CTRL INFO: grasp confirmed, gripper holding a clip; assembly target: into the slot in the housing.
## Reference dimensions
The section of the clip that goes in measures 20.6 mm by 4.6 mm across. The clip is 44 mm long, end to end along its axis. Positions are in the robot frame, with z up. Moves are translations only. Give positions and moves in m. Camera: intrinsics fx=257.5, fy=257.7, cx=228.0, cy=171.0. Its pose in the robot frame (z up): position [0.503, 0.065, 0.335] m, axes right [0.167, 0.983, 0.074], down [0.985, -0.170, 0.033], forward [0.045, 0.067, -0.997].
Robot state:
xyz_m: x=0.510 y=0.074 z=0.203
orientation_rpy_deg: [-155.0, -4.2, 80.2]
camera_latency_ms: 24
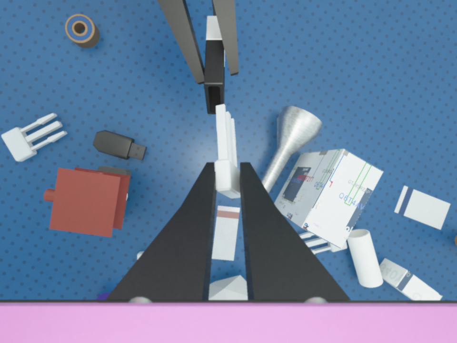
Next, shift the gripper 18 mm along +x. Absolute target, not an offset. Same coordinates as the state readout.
x=0.528 y=0.074 z=0.203
